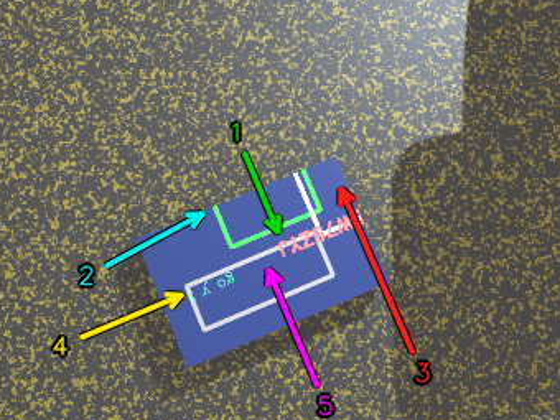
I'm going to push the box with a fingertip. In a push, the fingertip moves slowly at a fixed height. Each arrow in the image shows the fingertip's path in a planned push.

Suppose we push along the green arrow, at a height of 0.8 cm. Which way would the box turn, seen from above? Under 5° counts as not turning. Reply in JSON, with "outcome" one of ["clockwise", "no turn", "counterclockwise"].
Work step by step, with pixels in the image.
The push goes from [244, 153] to [277, 231].
In the image, it goes mostly down.
The center of mass is at [262, 261].
The push's line passes right of the center of mass.
Pushing down, right of the center of mass, turns it clockwise.
Answer: {"outcome": "clockwise"}
